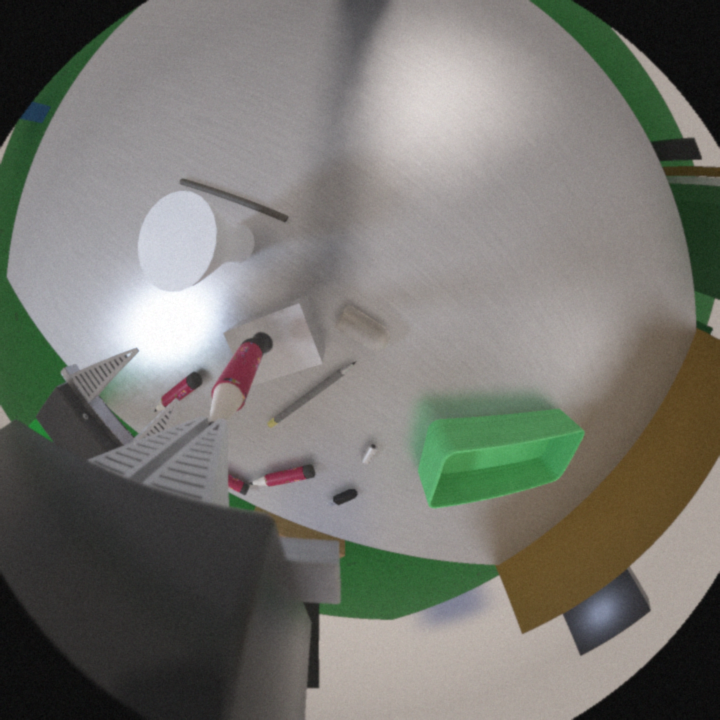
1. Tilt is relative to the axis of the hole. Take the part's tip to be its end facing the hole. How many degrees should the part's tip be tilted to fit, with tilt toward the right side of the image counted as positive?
7.9°
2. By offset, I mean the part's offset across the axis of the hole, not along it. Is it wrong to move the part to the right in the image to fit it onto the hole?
Yes
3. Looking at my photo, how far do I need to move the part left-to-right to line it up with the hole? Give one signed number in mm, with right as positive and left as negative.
-1.9 mm
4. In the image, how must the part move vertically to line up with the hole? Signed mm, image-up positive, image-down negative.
-4.9 mm
